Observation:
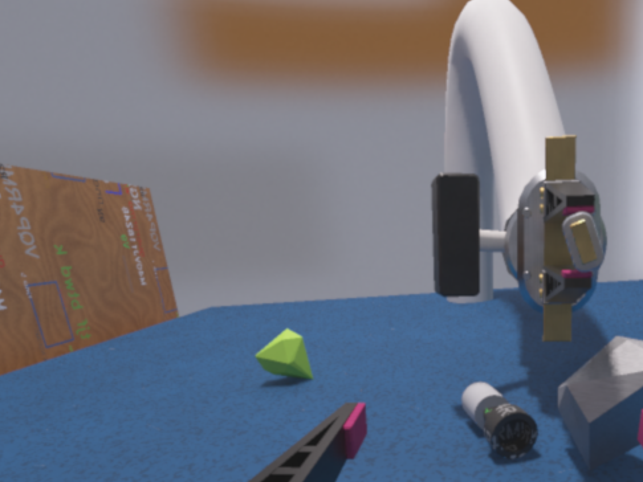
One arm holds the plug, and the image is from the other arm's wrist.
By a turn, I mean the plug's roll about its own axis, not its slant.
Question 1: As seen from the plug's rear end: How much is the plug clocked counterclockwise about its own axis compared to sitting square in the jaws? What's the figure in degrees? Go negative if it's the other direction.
-19

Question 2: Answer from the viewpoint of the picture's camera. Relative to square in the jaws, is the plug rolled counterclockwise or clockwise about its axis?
counterclockwise
